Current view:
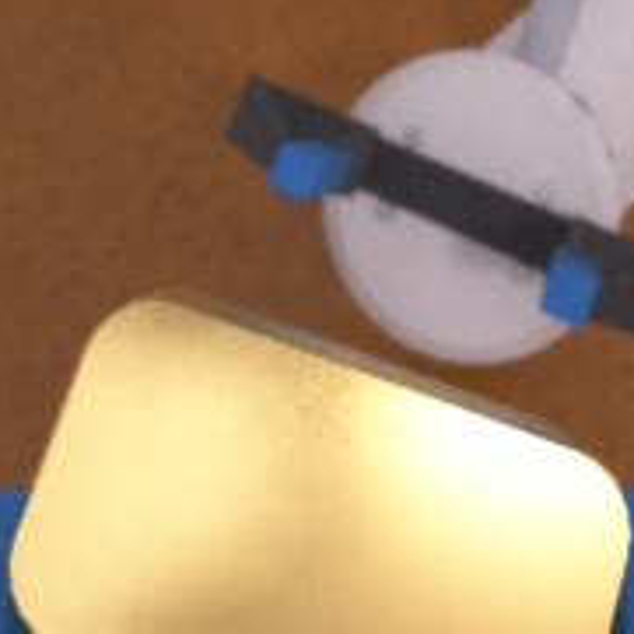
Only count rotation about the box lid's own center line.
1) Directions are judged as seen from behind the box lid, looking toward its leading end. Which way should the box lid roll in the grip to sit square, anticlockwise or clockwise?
Anticlockwise
